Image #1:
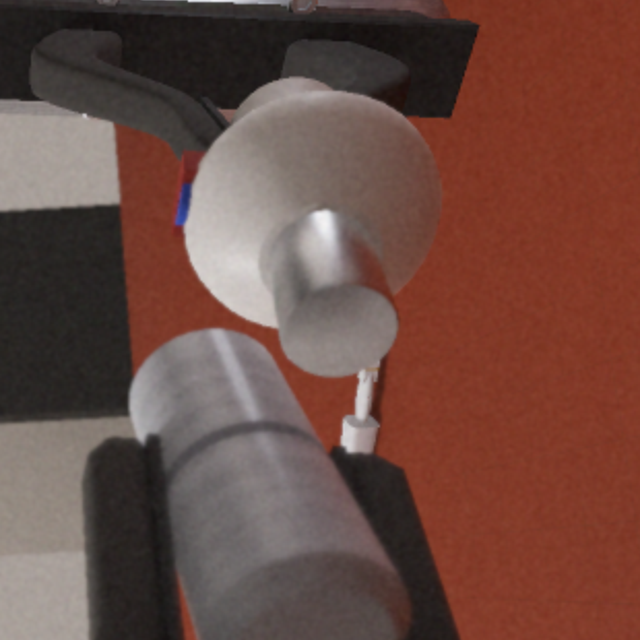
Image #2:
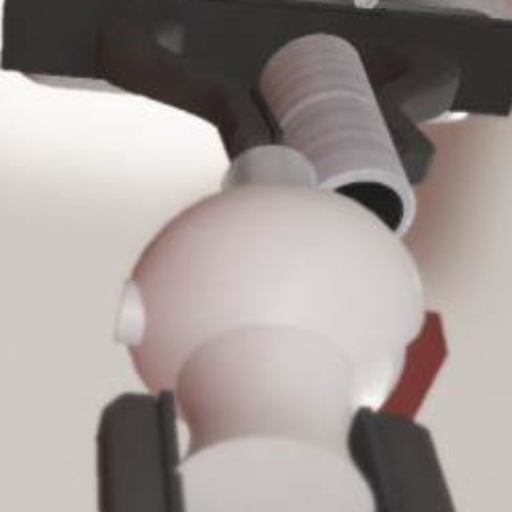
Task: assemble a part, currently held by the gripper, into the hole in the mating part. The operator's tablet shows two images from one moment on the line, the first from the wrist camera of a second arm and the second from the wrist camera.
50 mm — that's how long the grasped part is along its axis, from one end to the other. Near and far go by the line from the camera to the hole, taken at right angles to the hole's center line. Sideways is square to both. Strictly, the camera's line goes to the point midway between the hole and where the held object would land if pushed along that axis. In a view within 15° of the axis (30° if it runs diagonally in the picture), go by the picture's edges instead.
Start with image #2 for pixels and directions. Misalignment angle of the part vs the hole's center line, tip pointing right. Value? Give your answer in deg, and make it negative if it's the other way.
6
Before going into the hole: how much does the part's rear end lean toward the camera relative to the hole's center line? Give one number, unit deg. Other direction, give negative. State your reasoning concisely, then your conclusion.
If it were straight, the part would be seen about 38° from end-on
It's seen about 30° from end-on
Its rear end leans 38 - 30 = 8° toward the camera, so its tip points away from the camera
=> 8
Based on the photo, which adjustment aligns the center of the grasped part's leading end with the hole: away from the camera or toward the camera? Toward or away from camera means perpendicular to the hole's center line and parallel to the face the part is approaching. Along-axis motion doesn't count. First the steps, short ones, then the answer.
Image #2: tip at [268, 184], hole at [354, 219]
Image #1: tip at [339, 332], hole at [203, 393]
Let g be the gap along the axis, d the offset away from image #2's camera, and s the offset to the right in image #2
s ≈ -8.1 mm
In image #2 it looks -6.9 mm out along the axis: 0.66 g + 0.75 d + 0.04 s = -6.9
In image #1 it looks 0.4 mm out along the axis: 0.55 g - 0.44 d + 0.71 s = 0.4
Solving: g = 2.4 mm, d = -10.9 mm
=> away
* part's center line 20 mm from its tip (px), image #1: [314, 237]
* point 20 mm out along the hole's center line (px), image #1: [164, 302]
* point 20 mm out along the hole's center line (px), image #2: [391, 336]
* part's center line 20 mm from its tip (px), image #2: [267, 286]
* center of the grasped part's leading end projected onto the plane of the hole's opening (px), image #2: [265, 172]
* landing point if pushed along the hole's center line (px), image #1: [348, 344]
